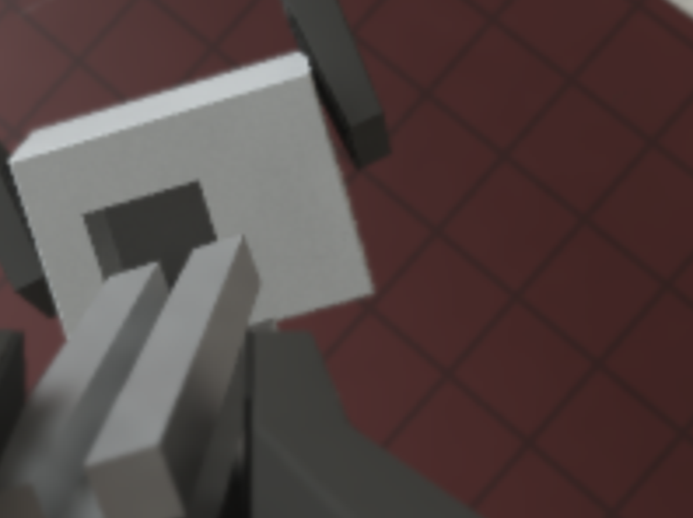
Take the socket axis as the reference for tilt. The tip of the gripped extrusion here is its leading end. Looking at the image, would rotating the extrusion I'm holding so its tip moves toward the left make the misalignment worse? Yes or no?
No

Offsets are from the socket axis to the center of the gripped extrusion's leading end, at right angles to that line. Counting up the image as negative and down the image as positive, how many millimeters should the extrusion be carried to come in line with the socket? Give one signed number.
+2.1 mm

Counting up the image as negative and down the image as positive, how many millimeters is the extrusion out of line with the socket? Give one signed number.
-2.1 mm

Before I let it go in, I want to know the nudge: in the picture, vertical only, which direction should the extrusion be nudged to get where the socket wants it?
Down

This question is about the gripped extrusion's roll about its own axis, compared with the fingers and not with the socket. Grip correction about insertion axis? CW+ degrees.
+20°

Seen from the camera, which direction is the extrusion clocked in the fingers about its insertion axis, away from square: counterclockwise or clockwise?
counterclockwise

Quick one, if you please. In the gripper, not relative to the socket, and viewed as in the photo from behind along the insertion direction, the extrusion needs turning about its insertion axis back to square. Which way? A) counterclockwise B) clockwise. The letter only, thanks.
B

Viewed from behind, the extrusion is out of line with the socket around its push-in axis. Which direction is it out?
Counterclockwise

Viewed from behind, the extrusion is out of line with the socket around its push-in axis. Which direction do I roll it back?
Clockwise

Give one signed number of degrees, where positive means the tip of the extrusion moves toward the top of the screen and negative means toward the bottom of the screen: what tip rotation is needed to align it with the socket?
-2

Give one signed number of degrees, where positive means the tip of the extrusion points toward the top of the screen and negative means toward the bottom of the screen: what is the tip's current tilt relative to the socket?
2

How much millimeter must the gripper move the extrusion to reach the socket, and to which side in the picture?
6.9 mm to the left
